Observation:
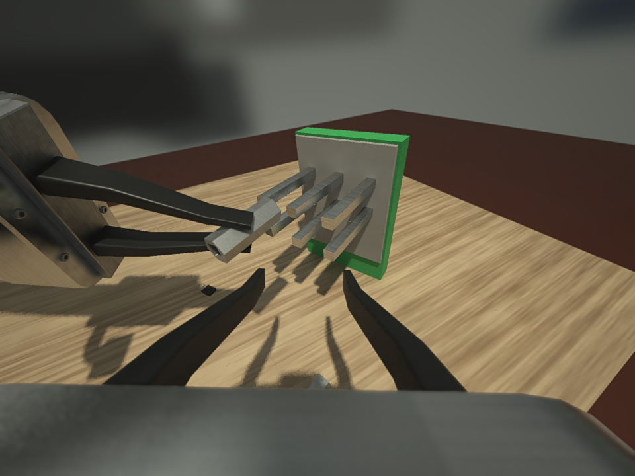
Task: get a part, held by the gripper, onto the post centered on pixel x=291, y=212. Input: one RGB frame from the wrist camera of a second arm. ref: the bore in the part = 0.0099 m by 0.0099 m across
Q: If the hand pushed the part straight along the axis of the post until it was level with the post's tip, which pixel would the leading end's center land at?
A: (287, 198)
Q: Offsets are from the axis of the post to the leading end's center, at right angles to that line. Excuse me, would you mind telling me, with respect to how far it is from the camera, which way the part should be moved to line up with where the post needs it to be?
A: Farther from the camera
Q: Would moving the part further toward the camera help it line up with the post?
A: No
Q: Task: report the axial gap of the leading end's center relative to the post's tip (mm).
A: 17.0 mm
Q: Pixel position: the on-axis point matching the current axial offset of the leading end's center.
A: (276, 222)
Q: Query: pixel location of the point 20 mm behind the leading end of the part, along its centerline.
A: (251, 224)
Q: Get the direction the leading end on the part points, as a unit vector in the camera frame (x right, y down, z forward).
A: [0.58, -0.58, 0.57]
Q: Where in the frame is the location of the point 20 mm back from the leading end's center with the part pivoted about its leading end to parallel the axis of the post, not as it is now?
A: (251, 222)
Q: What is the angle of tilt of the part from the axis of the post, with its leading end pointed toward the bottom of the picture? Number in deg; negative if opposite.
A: -2.4
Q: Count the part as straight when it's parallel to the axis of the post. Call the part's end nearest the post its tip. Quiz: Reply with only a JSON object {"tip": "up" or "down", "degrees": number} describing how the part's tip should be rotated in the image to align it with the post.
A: {"tip": "down", "degrees": 2.4}
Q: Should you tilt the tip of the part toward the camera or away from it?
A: away
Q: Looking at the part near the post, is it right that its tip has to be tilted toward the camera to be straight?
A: No
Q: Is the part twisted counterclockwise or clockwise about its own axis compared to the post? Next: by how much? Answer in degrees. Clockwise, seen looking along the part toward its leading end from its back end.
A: Counterclockwise, 10.7°
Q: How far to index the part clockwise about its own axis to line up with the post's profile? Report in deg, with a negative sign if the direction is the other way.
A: 10.7
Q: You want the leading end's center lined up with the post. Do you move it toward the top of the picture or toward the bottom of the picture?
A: Down
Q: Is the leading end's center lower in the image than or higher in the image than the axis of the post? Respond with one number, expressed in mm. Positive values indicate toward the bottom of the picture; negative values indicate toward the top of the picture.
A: -10.1
